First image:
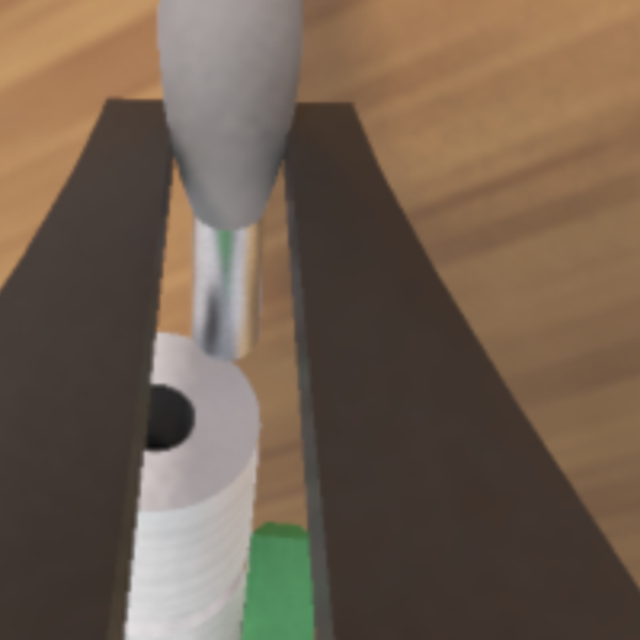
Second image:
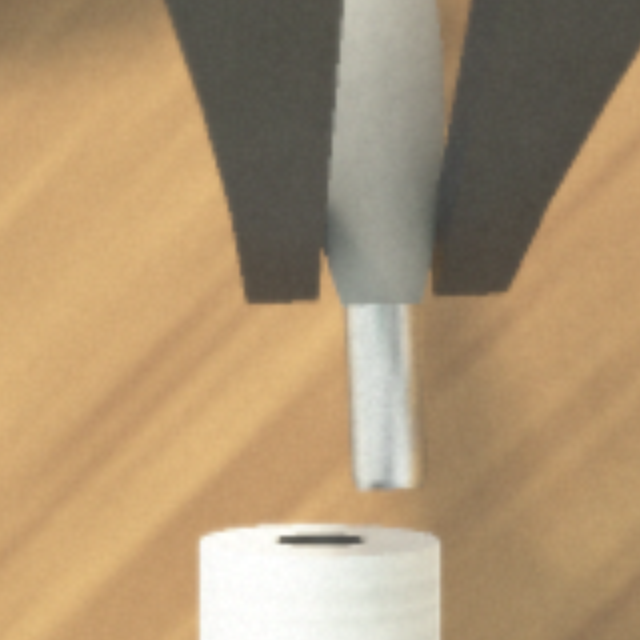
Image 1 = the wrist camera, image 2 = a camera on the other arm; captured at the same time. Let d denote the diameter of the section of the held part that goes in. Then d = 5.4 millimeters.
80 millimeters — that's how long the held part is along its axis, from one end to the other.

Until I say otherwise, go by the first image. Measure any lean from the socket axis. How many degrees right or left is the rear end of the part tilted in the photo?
2.3° left.
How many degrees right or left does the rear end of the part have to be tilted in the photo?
2.3° right.
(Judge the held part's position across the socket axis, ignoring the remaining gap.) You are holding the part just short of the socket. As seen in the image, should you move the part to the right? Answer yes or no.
No
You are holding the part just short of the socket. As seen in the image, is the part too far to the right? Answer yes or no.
Yes
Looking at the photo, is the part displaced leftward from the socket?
No
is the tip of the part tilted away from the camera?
no
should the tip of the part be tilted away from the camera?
yes
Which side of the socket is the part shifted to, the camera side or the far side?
The far side, 5 mm.
